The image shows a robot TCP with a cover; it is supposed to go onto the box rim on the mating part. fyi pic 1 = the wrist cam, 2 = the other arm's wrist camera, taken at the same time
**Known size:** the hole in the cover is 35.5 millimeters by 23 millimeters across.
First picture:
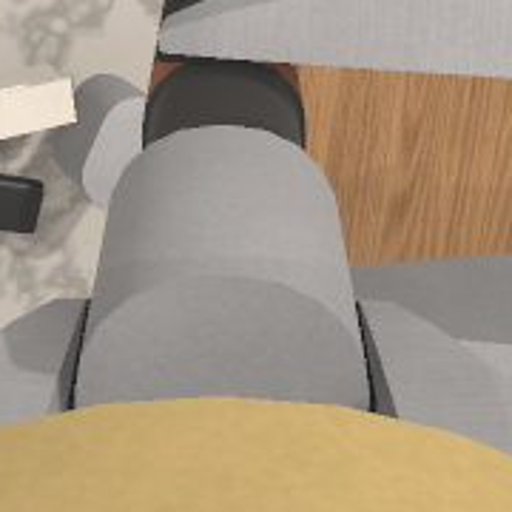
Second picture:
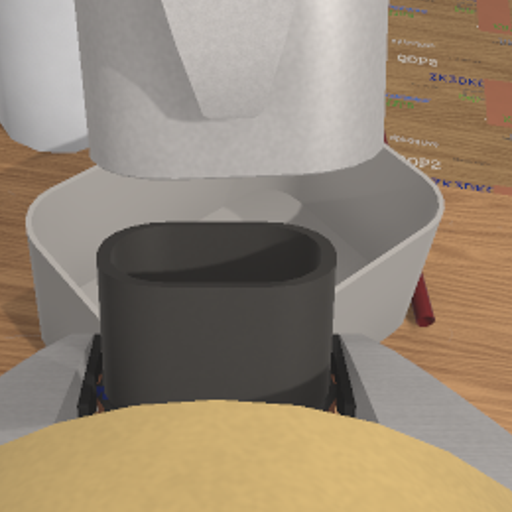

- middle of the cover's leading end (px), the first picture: (222, 279)
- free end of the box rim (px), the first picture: (223, 239)
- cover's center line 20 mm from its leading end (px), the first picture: (222, 377)
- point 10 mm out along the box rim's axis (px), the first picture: (223, 275)
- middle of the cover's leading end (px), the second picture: (235, 143)
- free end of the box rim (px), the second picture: (216, 251)
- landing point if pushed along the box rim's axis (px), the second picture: (234, 251)
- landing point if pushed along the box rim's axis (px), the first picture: (223, 220)
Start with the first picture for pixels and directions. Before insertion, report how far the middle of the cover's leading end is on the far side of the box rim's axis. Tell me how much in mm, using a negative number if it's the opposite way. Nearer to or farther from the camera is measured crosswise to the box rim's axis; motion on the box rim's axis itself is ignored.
-2.6
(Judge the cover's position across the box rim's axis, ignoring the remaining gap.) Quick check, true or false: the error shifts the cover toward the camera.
True
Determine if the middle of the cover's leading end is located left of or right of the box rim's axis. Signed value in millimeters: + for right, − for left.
-0.1
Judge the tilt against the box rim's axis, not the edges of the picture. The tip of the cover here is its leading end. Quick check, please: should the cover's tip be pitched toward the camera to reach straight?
No
